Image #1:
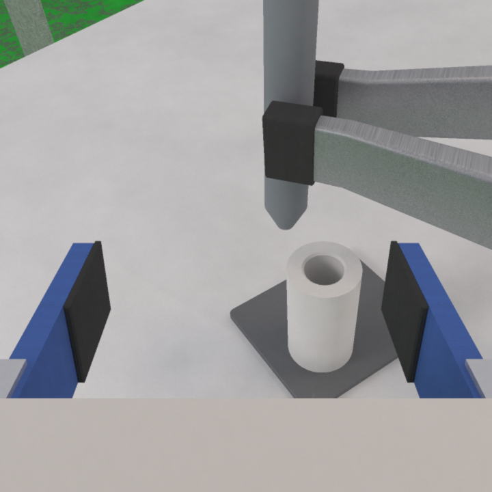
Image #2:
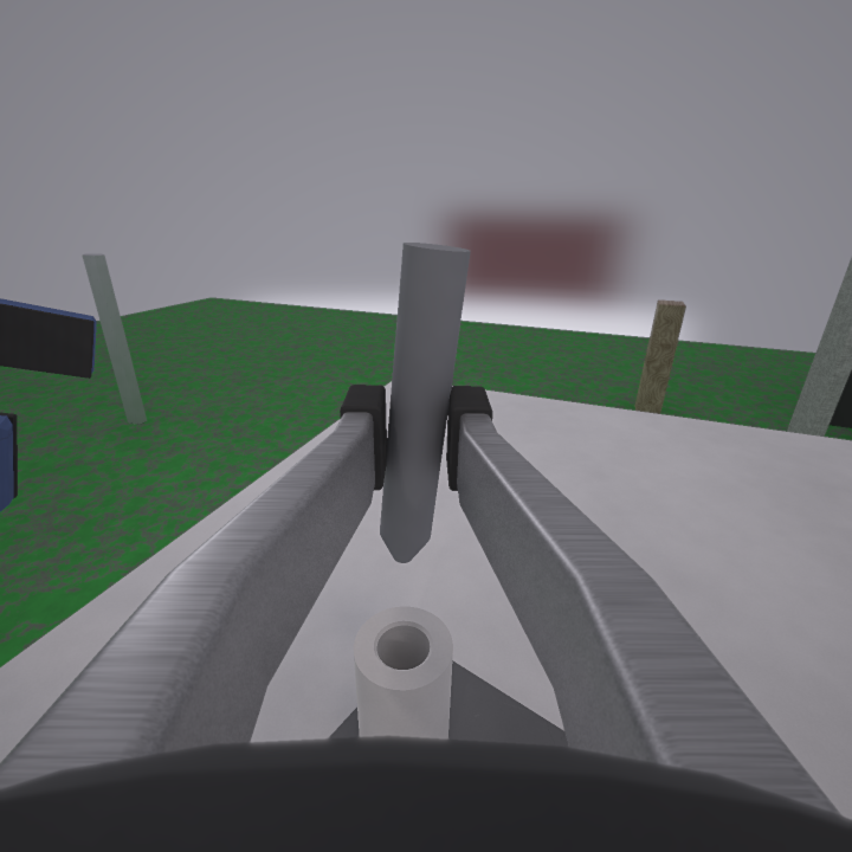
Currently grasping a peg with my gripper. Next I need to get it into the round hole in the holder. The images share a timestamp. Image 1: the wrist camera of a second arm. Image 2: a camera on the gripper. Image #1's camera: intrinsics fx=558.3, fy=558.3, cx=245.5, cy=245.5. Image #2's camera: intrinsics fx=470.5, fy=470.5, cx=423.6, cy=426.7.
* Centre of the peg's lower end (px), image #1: (285, 224)
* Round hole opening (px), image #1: (324, 268)
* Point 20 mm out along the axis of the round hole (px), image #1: (325, 233)
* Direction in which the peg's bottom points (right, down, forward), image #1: [0.03, 0.75, 0.66]
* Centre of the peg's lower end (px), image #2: (402, 556)
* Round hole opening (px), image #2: (403, 644)
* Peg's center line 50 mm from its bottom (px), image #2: (418, 416)
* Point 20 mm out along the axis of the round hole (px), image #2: (403, 595)
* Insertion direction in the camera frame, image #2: [-0.01, 0.91, 0.42]
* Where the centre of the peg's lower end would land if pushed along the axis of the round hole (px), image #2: (403, 605)
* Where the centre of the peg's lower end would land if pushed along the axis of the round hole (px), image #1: (286, 261)
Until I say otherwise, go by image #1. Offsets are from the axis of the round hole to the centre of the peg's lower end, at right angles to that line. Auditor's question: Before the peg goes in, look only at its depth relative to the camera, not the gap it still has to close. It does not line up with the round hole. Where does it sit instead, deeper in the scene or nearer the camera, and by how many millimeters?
Deeper in the scene, 3.6 mm
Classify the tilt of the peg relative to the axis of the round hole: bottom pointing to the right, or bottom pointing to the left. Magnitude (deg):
Left, 2°
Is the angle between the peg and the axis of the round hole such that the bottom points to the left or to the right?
Left
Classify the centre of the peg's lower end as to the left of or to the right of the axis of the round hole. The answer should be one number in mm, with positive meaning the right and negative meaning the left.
-15.6
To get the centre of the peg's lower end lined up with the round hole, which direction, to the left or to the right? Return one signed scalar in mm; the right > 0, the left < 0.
15.6
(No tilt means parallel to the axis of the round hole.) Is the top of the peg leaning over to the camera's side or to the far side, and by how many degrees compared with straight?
To the far side, 5 degrees.
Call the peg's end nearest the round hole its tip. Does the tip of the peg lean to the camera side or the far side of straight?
It leans to the camera side, by 5°.
